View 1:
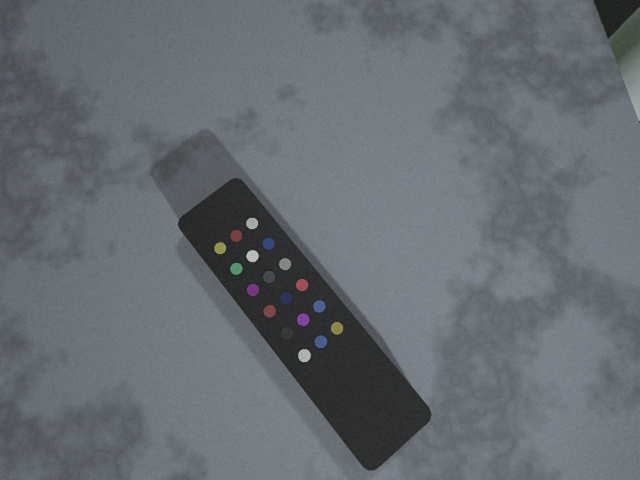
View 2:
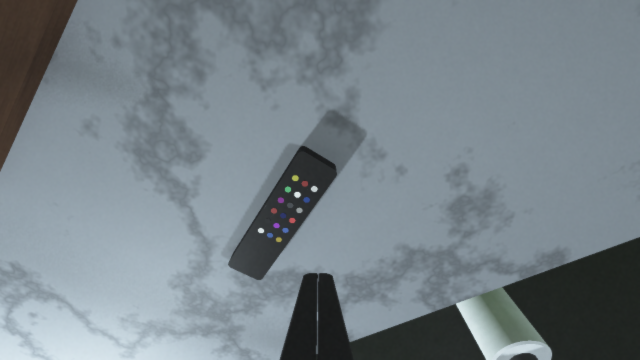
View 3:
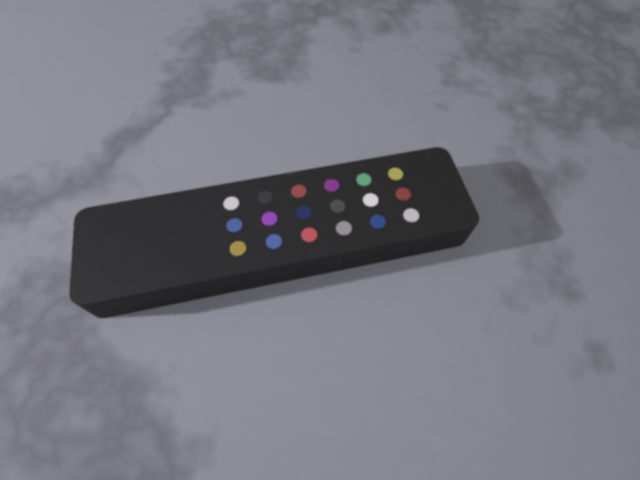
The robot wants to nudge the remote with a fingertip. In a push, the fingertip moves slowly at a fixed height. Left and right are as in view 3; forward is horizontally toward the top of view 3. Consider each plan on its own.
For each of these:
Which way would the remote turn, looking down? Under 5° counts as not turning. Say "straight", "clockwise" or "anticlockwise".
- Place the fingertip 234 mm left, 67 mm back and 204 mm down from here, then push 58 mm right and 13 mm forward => straight
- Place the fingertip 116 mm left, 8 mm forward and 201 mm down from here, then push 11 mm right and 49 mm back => straight
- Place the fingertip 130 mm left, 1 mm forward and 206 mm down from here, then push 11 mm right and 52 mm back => anticlockwise
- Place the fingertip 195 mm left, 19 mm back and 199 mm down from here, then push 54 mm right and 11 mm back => anticlockwise
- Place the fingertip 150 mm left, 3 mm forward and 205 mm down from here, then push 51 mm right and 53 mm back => anticlockwise
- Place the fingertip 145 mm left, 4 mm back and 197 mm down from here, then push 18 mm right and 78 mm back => anticlockwise
